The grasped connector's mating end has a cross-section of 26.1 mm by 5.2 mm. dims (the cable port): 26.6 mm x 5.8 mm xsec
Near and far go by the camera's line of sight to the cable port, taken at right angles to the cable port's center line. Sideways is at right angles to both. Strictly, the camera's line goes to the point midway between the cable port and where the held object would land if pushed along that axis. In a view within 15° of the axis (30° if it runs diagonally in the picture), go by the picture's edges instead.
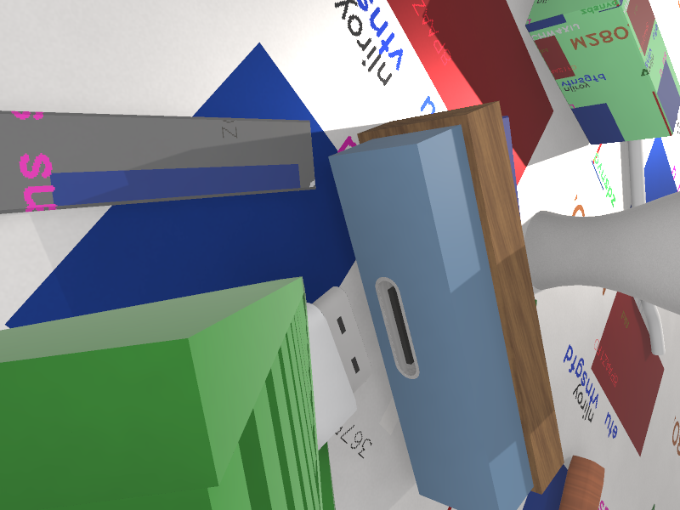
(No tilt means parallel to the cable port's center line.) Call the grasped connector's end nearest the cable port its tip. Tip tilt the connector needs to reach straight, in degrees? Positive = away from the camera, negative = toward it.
+4°
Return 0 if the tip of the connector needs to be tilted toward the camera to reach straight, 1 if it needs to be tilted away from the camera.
1
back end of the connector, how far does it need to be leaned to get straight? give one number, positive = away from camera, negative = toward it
-4°
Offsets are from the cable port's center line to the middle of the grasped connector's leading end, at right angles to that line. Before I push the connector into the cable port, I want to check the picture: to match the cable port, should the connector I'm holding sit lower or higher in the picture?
lower
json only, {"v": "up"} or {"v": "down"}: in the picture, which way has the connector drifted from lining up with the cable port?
{"v": "up"}
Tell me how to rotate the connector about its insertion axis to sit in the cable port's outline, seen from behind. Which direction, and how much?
Counterclockwise, 4 degrees
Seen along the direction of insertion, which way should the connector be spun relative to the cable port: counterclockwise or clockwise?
It should be spun counterclockwise.
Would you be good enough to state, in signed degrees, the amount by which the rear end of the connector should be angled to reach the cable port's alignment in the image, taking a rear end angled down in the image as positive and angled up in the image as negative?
-6°
